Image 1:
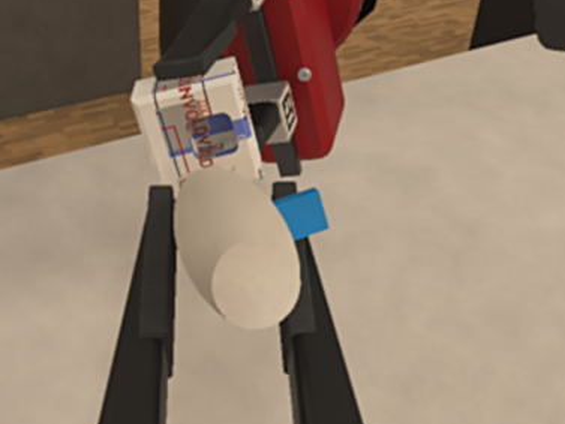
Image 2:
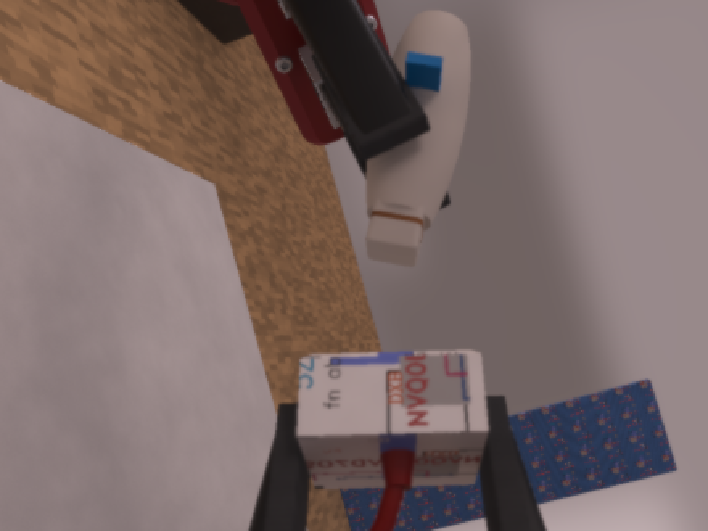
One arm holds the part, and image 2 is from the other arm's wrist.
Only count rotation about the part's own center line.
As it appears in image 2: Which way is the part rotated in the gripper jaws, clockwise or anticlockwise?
clockwise

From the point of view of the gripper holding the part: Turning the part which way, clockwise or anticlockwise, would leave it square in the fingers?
clockwise

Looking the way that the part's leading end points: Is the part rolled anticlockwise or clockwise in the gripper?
anticlockwise

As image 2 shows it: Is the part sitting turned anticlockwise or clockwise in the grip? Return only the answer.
clockwise
